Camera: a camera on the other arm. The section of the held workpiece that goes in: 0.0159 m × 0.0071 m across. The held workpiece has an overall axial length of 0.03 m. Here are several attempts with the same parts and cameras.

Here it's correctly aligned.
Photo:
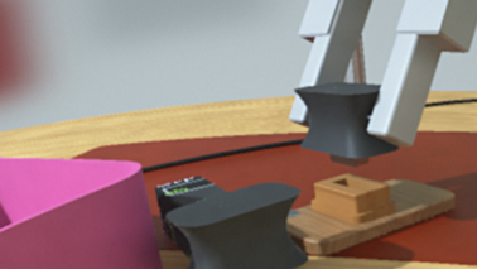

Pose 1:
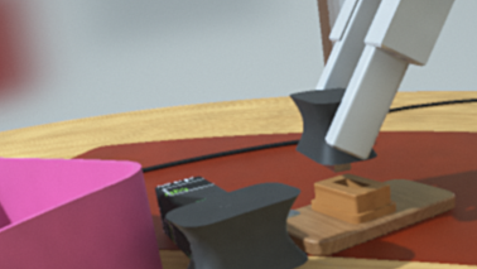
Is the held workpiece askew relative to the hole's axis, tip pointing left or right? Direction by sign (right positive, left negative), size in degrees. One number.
0
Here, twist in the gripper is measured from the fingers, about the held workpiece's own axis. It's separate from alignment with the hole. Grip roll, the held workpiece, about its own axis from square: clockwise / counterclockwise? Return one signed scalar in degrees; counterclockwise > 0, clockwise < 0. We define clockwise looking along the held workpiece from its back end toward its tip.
+9
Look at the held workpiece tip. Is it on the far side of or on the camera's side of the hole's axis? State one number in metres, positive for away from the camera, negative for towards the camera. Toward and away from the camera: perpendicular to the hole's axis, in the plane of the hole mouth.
+0.0063
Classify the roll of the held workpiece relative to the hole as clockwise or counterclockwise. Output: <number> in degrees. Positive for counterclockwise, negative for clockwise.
-17
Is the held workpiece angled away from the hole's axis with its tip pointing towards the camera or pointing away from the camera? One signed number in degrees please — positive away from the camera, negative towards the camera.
0
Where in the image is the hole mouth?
[351, 183]

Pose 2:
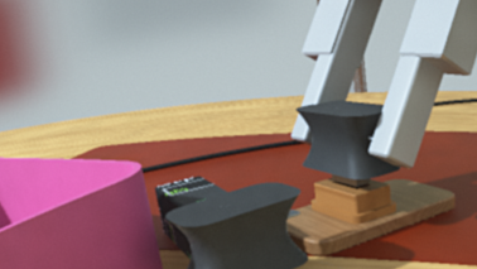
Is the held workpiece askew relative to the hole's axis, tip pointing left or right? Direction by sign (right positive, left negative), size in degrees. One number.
0
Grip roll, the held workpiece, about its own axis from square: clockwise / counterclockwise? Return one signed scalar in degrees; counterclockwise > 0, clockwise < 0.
0
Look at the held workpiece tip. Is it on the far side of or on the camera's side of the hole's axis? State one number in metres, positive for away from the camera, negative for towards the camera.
0.0000
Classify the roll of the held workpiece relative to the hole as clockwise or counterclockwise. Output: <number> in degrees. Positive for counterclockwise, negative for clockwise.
0
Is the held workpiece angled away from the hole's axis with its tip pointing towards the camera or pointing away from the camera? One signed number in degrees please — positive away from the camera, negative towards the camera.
0
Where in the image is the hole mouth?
[351, 183]

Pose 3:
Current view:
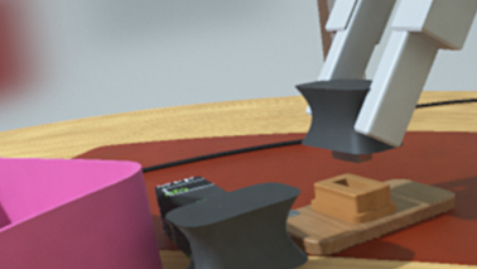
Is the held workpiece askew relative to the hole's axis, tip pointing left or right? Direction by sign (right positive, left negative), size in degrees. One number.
0
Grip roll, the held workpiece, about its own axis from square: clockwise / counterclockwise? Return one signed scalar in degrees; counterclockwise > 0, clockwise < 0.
+18
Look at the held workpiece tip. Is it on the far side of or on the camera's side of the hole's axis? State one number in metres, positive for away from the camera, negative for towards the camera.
-0.0016
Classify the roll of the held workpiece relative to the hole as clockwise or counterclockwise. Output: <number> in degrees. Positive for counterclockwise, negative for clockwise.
+3
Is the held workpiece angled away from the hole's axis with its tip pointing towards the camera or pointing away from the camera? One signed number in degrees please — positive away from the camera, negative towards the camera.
0
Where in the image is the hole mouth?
[351, 183]
